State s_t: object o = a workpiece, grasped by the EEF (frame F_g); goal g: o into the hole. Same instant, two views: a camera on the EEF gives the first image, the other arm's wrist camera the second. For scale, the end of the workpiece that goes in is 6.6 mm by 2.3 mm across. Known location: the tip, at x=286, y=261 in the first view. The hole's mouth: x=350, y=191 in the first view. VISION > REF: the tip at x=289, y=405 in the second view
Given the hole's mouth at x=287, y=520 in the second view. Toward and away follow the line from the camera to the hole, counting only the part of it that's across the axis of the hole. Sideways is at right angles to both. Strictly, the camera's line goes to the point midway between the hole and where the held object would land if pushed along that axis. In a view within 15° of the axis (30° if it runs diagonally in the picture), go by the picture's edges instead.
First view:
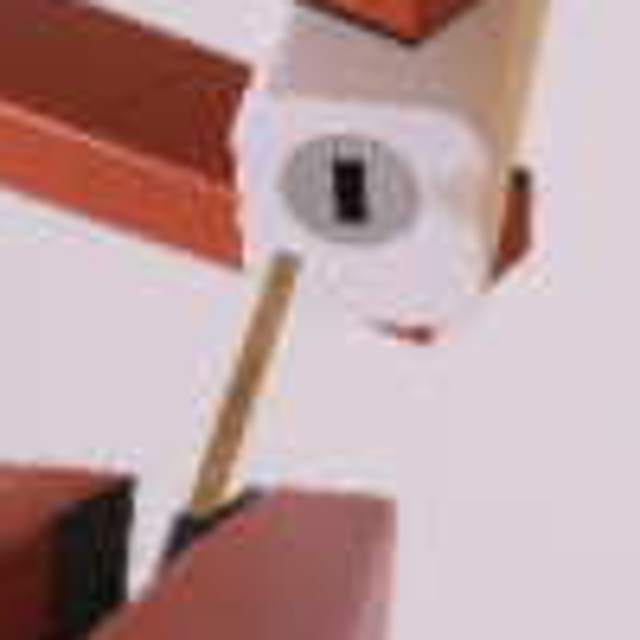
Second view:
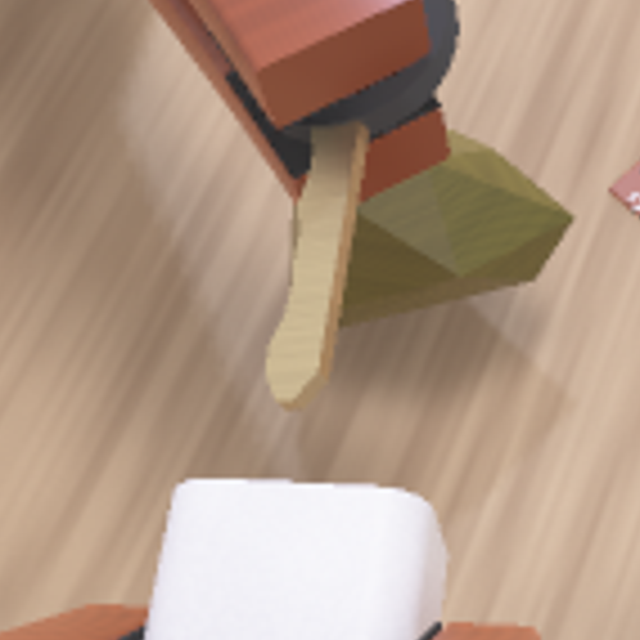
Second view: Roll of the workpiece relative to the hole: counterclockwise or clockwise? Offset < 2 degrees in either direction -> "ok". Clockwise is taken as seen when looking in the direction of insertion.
Clockwise
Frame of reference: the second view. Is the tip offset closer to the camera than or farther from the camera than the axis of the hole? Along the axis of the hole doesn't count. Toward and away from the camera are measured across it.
Closer
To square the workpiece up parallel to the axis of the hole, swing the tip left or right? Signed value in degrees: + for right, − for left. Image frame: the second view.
0
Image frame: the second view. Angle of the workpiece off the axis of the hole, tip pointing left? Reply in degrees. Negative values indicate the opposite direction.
0
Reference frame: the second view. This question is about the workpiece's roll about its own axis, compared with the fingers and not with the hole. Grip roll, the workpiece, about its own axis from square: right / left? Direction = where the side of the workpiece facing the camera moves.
Left
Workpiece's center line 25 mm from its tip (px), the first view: x=214, y=474
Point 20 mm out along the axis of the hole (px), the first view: x=302, y=342
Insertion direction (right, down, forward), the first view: [0.06, -0.60, 0.79]
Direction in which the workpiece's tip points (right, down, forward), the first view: [0.06, -0.60, 0.79]
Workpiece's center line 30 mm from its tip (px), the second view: x=332, y=162
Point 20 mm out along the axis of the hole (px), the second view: x=317, y=345
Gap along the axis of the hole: 11 mm
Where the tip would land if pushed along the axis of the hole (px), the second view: x=271, y=507
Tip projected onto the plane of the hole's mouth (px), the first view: x=314, y=180
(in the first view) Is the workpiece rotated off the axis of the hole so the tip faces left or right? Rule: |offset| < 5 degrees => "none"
none
